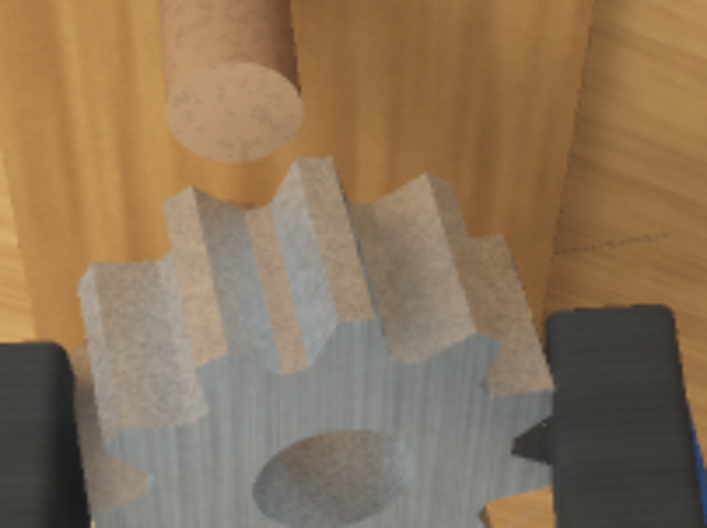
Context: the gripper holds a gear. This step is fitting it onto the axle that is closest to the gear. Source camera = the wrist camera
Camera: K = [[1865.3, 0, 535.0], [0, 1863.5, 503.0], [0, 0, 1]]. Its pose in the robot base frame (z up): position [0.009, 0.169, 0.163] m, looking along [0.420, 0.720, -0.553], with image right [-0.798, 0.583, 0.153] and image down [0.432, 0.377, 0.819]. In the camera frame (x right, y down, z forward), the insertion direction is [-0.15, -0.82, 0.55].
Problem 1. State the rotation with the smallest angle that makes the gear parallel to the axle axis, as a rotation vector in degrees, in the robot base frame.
[3, 5, 0]
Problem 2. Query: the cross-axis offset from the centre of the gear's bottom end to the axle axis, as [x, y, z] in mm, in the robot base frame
[2.6, -2.1, 0.0]
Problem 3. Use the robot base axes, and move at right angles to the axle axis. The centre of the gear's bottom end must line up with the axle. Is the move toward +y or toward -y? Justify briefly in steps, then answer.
Move to the right ≈ -3.3 mm, along [-0.78, 0.63, 0.00]
Move further from the camera ≈ 0.0 mm, along [0.63, 0.78, 0.00]
y: -3.3 × 0.63 + 0.0 × 0.78 = -2.1 mm
Answer: -y
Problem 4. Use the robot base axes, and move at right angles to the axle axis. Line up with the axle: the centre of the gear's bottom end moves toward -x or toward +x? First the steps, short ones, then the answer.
Move to the right ≈ -3.3 mm, along [-0.78, 0.63, 0.00]
Move further from the camera ≈ 0.0 mm, along [0.63, 0.78, 0.00]
x: -3.3 × -0.78 + 0.0 × 0.63 = 2.6 mm
Answer: +x
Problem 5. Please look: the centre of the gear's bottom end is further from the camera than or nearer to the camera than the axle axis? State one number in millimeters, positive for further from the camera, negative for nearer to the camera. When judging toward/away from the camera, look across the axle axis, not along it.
0.0
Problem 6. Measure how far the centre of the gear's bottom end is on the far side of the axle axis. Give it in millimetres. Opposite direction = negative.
0.0
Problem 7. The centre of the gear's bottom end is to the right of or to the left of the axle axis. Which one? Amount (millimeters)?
right, 3.3 mm
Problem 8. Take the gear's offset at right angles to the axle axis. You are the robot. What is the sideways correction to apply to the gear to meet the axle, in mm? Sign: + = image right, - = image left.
-3.3 mm
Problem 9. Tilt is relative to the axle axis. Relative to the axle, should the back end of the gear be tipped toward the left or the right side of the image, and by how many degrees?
Toward the left side, 6 degrees
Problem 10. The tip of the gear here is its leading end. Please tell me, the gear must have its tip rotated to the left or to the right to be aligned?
To the right.
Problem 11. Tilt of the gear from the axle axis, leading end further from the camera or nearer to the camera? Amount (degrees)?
further, 1°
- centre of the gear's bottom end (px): [296, 323]
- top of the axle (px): [235, 113]
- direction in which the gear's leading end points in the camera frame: [-0.25, -0.80, 0.55]
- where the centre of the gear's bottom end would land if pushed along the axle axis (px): [273, 110]
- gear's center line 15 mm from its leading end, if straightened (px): [312, 474]
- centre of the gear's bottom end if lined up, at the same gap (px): [254, 326]
